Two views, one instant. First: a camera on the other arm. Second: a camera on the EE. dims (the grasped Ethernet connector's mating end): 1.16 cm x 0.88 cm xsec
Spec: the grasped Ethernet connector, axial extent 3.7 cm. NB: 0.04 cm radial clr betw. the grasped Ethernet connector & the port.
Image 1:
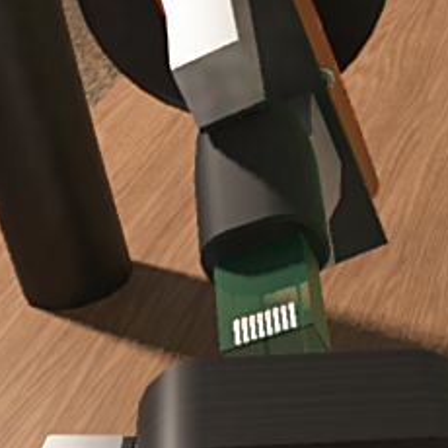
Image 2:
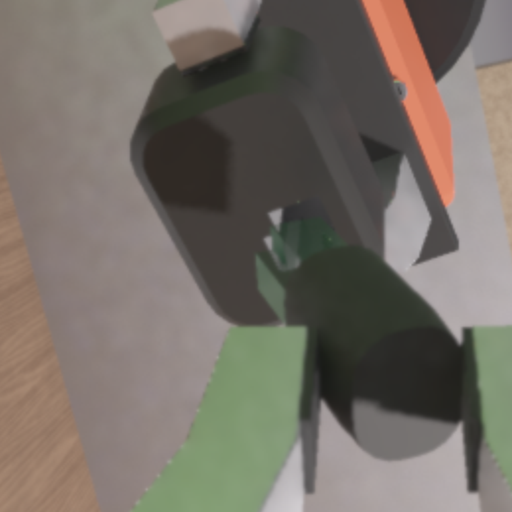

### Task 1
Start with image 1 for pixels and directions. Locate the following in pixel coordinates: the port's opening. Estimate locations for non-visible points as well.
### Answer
(247, 414)

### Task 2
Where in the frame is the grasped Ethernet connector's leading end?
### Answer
(276, 354)

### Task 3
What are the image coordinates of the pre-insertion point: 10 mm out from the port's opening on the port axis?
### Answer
(244, 368)

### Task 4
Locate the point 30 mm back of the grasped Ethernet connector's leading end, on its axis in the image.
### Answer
(256, 176)

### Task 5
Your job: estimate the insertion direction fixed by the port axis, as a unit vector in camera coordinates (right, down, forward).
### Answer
[0.05, 0.54, -0.84]

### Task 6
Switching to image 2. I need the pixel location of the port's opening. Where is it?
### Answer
(311, 241)

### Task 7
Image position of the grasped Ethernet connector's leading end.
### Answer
(297, 262)

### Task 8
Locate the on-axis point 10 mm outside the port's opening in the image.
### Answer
(307, 279)

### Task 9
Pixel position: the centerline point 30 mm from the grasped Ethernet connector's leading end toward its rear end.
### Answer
(384, 365)

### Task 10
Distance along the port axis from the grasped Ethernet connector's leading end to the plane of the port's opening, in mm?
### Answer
12.2 mm

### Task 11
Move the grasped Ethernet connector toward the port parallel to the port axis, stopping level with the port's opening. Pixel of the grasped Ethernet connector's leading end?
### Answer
(303, 217)

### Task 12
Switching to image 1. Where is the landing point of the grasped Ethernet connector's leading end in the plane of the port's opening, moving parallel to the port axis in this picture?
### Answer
(282, 408)

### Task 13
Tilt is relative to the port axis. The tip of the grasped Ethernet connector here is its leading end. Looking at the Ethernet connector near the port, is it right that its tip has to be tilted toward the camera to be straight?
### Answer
Yes

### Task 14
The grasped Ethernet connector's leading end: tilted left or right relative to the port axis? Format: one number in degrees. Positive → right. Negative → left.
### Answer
0.5

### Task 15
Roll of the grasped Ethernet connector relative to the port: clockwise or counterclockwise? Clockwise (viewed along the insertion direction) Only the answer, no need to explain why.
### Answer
clockwise

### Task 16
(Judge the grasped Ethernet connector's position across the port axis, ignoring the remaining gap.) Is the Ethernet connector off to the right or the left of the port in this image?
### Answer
The right

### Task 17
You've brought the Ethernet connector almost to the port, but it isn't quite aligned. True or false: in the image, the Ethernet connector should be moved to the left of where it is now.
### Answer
True
